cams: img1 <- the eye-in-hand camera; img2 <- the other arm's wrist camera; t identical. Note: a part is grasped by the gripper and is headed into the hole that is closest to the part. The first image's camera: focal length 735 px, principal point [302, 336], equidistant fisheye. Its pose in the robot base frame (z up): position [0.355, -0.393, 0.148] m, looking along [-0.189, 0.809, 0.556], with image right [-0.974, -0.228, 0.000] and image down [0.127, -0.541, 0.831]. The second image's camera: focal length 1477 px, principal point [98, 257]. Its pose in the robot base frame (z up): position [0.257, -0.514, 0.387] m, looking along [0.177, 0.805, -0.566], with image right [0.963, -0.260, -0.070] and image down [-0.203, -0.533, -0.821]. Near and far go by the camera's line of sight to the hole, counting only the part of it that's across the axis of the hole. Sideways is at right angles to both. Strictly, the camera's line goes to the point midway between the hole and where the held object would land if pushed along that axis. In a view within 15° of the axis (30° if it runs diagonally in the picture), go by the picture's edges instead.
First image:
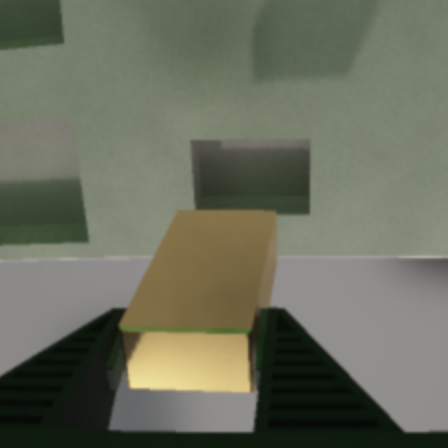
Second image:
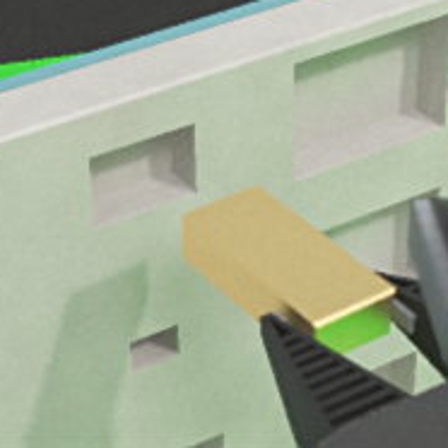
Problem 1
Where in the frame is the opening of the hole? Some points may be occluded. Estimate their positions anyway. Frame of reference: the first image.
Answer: [251, 177]
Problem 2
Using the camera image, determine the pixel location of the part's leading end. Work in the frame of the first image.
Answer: [228, 235]
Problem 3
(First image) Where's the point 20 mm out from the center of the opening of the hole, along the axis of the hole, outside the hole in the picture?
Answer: [245, 212]
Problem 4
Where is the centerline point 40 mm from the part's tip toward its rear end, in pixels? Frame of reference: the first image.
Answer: [193, 341]
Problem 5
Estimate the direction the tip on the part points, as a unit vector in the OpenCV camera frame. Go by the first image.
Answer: [0.05, -0.53, 0.85]
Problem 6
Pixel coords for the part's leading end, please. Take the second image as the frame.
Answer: [218, 219]
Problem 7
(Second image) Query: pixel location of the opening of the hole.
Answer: [144, 176]
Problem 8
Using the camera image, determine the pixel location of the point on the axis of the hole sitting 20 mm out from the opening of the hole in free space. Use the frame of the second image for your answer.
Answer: [189, 215]
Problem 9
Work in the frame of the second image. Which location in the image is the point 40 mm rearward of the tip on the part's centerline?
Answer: [335, 314]
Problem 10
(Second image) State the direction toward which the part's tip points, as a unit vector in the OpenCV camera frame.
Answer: [-0.52, -0.48, 0.71]
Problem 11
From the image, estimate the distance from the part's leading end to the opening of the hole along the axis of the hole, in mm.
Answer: 27 mm
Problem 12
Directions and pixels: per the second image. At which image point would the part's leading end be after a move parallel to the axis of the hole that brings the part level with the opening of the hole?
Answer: [155, 166]
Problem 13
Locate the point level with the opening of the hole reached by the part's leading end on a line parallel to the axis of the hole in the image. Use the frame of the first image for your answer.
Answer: [238, 184]
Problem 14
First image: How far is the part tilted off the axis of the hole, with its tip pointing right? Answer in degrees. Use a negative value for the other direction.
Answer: +3
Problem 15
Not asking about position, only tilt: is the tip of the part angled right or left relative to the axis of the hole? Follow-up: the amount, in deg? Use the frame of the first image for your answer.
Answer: right, 3 degrees
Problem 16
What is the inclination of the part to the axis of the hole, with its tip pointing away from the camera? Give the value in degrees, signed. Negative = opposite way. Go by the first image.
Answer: +1
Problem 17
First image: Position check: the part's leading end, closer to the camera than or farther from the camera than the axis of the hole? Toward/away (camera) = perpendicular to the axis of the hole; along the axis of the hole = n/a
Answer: farther
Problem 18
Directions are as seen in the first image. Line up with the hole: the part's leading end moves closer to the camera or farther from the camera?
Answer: closer
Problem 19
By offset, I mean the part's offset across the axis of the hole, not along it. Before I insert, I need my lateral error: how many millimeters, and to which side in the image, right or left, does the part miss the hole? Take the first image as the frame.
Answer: 3 mm, left
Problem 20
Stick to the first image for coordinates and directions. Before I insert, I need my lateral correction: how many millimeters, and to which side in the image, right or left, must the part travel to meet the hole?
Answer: 3 mm, right
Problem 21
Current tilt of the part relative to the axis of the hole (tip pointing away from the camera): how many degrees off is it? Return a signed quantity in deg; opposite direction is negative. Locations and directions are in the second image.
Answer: -3
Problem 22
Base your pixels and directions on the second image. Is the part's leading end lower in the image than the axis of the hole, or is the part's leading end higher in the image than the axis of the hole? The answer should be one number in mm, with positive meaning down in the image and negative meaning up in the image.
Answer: -3
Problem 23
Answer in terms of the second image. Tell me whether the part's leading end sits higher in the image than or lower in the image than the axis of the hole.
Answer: higher
